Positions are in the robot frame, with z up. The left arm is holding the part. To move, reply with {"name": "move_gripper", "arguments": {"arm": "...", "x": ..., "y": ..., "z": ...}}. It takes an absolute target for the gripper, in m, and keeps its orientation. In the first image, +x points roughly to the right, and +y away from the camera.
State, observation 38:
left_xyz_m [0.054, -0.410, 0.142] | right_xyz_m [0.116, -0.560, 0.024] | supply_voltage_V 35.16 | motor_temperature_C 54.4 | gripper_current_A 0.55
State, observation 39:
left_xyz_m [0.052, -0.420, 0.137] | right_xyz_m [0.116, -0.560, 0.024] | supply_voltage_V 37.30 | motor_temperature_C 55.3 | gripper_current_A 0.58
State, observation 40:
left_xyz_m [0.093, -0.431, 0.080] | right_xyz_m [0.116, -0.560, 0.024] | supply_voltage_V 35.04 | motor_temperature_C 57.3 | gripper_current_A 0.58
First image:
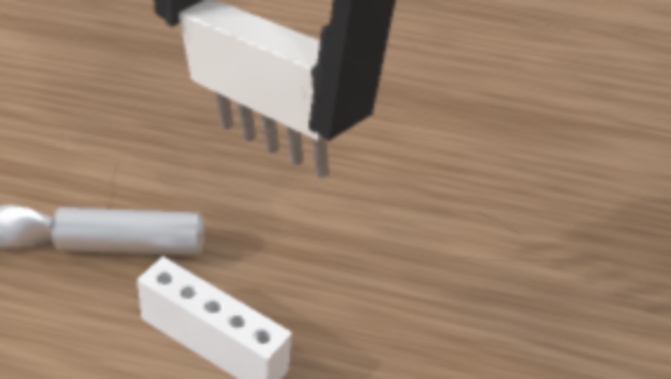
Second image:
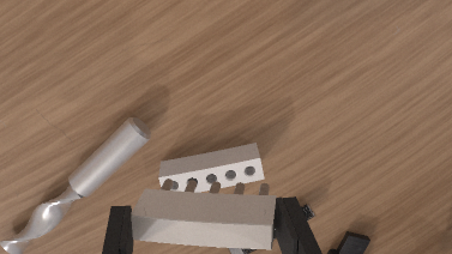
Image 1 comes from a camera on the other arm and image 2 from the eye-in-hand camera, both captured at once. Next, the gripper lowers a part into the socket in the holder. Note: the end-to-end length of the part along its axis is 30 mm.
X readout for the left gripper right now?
0.093
